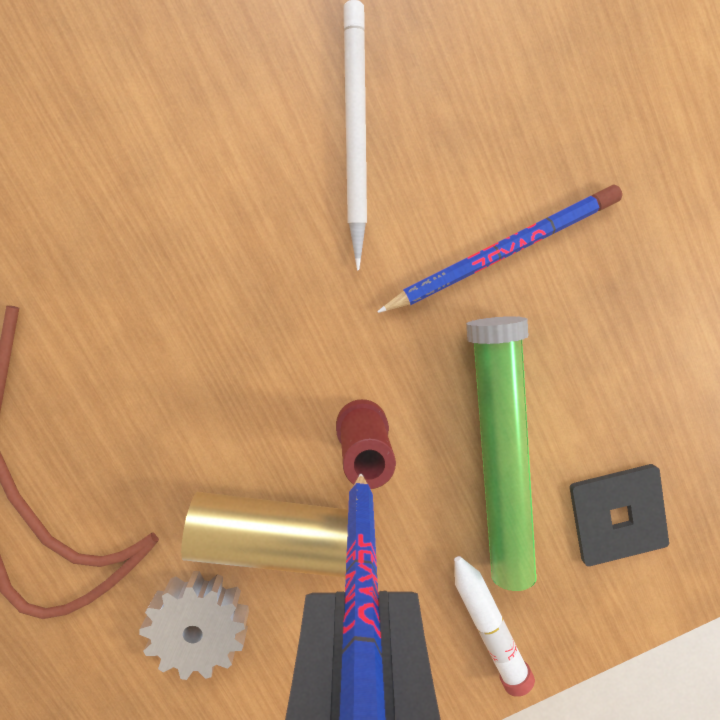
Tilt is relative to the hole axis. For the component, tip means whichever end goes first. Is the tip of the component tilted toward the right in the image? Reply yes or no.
yes
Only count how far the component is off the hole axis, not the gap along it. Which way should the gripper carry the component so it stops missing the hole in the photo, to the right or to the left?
It should carry it to the right.
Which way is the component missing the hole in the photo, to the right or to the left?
It's missing it to the left.
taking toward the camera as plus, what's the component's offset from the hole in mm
+0.6 mm
